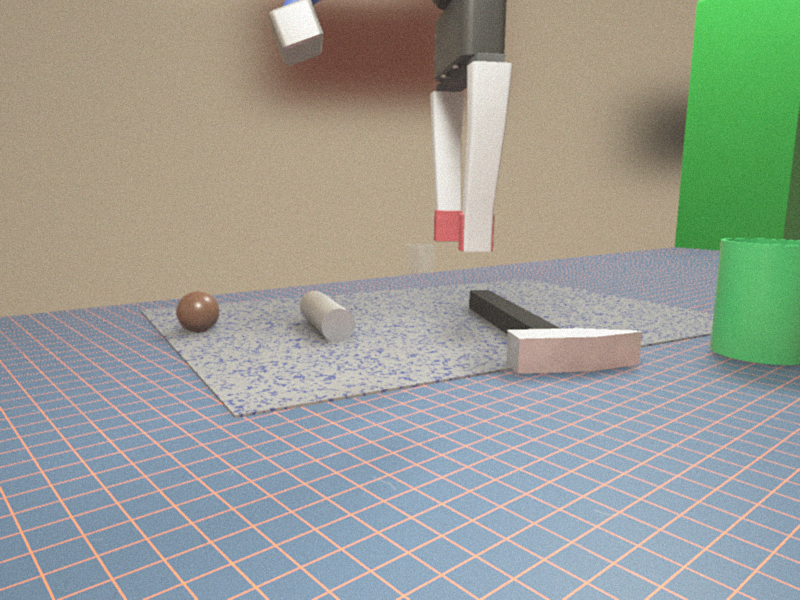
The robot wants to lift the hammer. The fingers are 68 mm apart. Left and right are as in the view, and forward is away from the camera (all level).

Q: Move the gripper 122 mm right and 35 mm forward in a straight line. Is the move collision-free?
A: Yes
